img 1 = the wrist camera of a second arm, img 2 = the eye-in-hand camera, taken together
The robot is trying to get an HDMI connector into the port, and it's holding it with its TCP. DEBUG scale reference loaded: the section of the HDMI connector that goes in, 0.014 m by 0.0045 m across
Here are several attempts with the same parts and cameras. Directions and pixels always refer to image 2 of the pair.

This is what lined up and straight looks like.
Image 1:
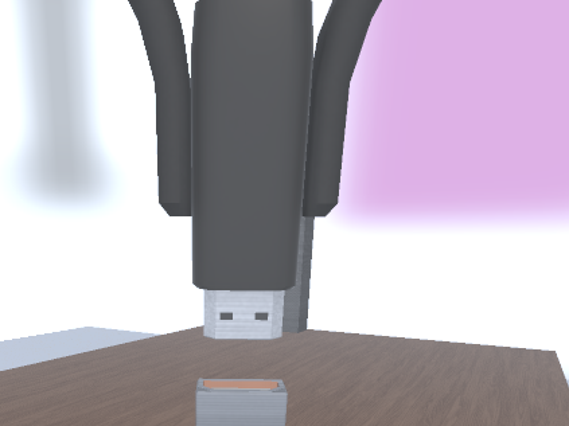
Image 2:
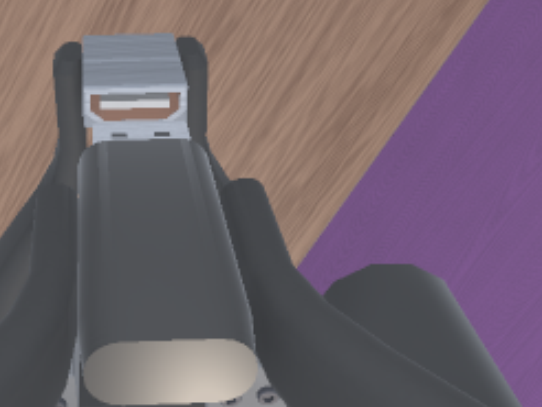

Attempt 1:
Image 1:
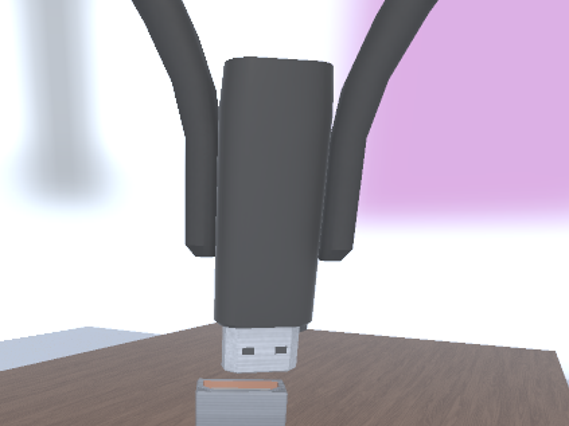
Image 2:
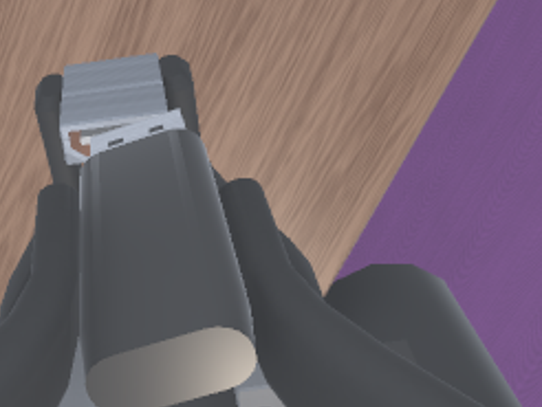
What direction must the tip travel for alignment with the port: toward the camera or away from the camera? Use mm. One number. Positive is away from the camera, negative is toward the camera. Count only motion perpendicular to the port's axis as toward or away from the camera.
+2
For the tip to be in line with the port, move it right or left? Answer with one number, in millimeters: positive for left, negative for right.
+3
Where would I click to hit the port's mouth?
(116, 139)
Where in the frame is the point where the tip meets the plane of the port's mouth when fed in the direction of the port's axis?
(138, 126)

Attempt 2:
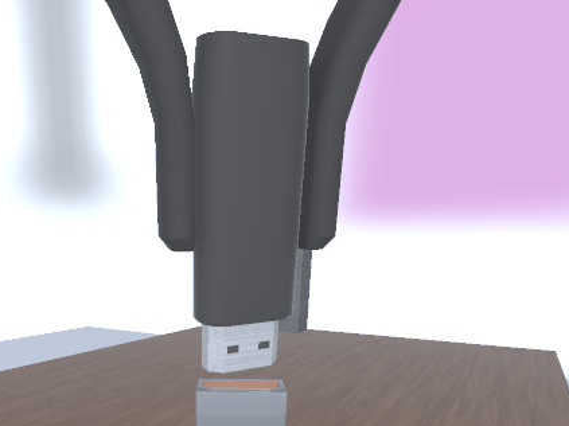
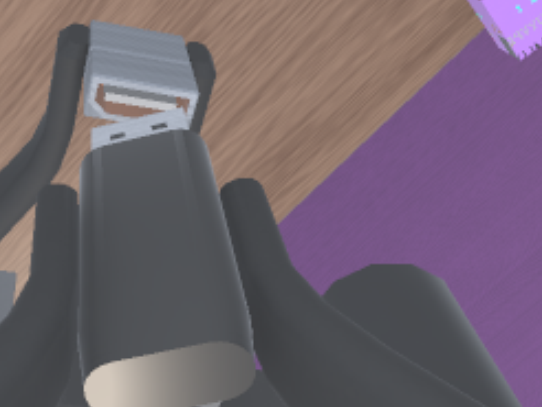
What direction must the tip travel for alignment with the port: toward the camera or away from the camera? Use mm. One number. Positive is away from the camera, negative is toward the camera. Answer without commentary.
-2
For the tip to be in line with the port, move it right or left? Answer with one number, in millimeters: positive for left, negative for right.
-1
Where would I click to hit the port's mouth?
(141, 104)
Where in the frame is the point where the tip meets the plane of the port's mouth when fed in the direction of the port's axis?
(138, 115)

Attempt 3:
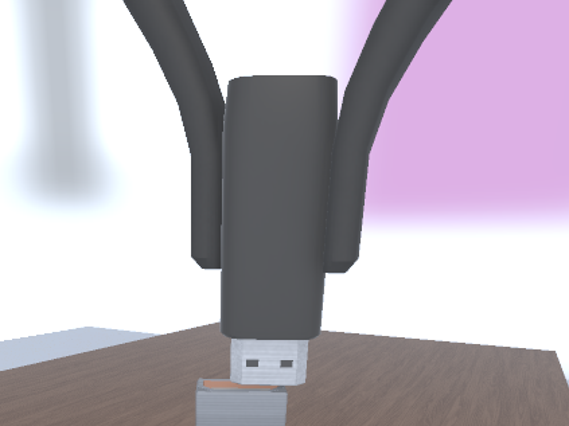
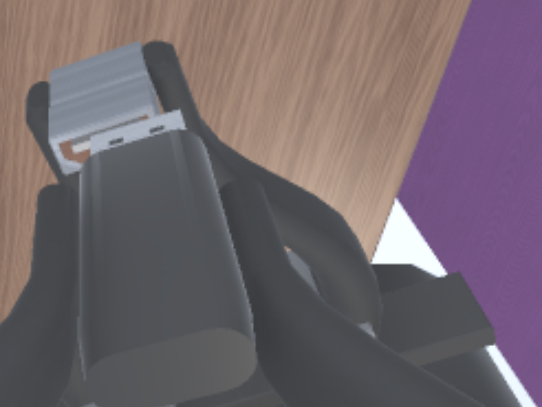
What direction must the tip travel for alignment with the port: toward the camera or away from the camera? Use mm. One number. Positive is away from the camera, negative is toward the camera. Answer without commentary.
+1
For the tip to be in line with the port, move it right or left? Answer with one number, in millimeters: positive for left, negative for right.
+5
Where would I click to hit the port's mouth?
(107, 141)
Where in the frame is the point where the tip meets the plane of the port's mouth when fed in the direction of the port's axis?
(138, 132)

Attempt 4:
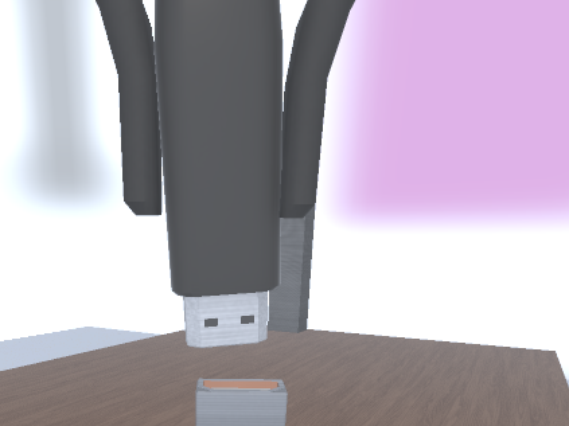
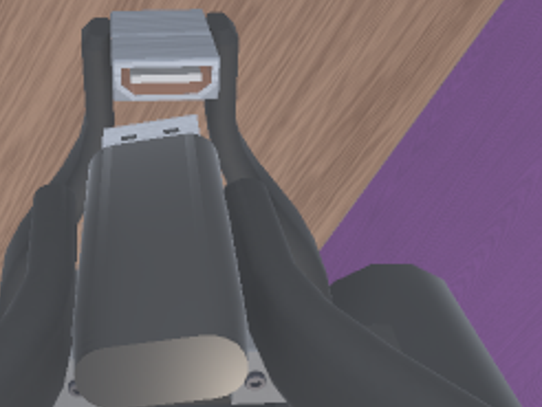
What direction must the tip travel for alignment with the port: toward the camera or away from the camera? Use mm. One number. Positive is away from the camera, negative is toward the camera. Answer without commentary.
-4
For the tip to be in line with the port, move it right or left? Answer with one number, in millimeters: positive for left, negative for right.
-3
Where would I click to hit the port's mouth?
(166, 80)
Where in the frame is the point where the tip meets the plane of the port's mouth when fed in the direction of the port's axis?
(148, 105)
